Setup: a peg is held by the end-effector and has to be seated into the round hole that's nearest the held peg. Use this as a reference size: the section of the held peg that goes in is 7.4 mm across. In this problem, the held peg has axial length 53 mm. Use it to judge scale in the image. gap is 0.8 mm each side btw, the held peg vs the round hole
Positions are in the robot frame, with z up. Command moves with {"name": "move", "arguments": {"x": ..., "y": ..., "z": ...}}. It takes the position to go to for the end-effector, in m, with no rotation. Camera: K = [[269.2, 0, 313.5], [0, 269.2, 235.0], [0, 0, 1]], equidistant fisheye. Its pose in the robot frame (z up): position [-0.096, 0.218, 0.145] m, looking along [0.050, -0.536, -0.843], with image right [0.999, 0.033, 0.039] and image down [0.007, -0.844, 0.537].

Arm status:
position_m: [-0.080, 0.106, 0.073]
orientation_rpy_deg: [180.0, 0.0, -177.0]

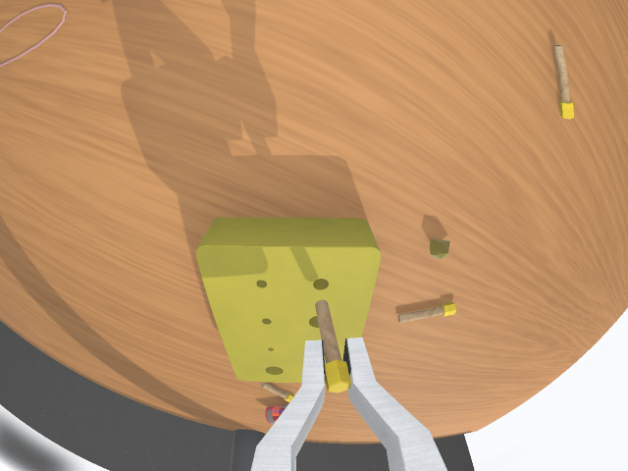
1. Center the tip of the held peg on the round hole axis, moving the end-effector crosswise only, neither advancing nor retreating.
{"name": "move", "arguments": {"x": -0.080, "y": 0.112, "z": 0.073}}
